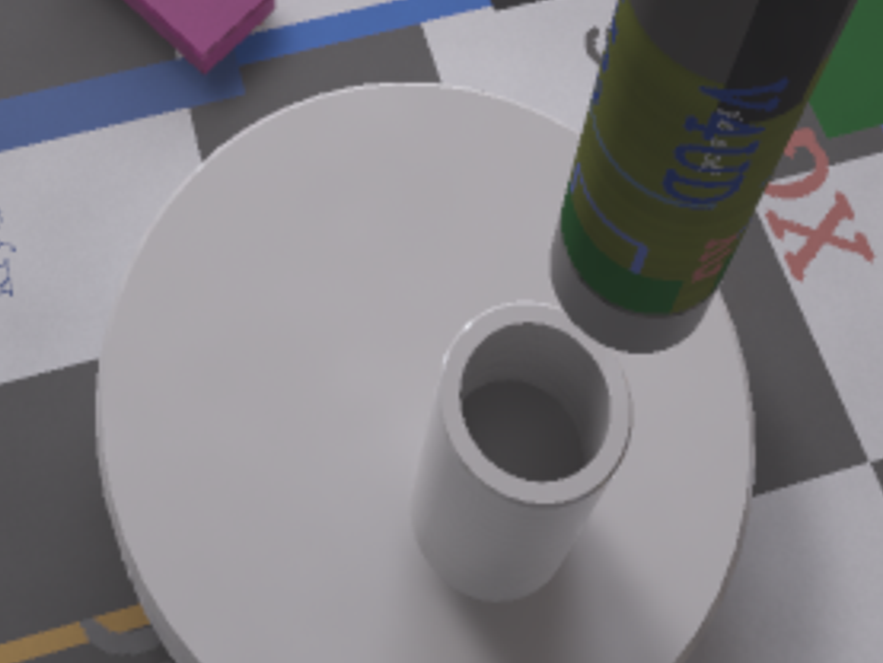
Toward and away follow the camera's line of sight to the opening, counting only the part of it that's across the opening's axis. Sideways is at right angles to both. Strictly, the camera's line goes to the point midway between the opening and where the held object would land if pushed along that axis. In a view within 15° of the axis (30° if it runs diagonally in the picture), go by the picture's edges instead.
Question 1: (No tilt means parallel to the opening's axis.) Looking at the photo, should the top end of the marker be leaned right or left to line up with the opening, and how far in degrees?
Right, 2°
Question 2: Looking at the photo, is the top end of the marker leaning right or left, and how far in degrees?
Left, 2°
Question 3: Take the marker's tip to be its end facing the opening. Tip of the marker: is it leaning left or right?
Right.
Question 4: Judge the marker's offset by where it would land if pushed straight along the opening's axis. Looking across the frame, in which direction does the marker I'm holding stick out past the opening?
To the right.
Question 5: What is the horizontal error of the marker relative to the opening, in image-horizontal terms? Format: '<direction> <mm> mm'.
right 3.5 mm
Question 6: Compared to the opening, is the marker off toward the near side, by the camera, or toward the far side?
Toward the far side, 5.6 mm.
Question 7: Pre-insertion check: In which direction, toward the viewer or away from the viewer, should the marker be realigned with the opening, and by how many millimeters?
Toward the viewer, 5.6 mm
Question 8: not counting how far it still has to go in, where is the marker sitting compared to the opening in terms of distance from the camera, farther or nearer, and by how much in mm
farther, 5.6 mm
